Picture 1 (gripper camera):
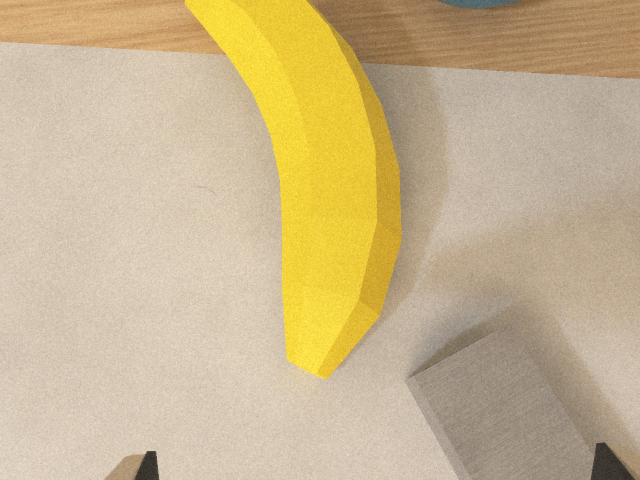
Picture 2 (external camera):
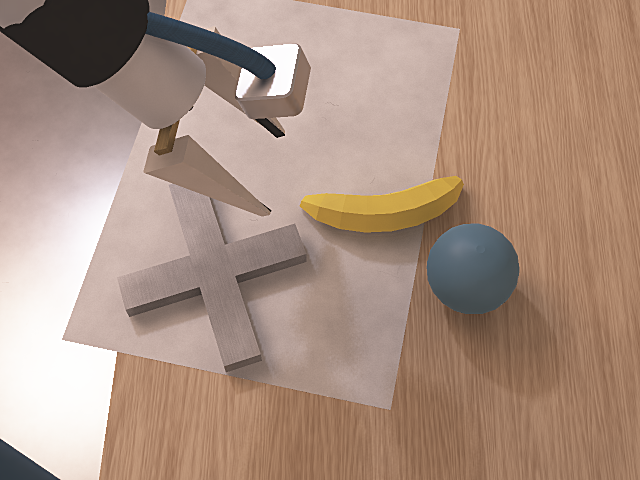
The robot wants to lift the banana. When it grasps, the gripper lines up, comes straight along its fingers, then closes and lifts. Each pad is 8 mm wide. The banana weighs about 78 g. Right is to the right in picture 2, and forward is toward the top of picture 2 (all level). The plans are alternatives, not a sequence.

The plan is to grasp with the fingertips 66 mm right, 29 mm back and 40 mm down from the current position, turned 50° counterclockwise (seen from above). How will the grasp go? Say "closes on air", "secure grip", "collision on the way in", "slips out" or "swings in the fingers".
collision on the way in

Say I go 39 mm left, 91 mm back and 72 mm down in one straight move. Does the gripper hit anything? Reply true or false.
true

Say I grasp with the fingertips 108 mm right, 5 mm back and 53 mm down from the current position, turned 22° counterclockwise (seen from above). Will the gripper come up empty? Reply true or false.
false

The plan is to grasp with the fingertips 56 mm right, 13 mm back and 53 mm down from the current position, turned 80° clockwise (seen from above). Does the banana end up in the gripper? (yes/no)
no

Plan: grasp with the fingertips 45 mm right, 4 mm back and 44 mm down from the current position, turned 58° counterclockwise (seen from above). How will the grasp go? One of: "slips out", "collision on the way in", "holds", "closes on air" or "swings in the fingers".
slips out

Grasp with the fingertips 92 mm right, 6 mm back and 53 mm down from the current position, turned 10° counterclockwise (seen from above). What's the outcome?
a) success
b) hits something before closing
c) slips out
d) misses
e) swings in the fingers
a

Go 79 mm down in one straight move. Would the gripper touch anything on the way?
Yes

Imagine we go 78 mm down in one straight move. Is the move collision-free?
No

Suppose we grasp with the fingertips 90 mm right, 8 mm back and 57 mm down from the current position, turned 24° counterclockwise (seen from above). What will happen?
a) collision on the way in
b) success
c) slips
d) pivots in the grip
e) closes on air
b
